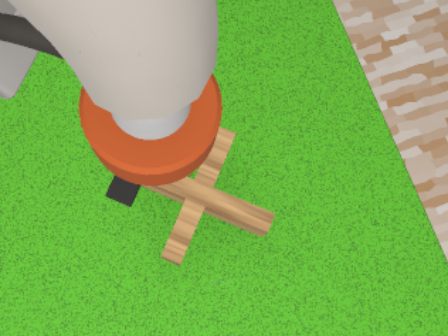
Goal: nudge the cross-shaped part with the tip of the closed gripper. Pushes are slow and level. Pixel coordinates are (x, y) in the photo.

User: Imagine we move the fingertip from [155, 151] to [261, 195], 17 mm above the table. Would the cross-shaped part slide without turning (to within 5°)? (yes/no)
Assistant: no

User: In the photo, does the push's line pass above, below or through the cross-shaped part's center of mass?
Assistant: Above it

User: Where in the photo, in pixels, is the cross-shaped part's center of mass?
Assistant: [198, 196]

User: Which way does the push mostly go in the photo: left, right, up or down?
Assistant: right
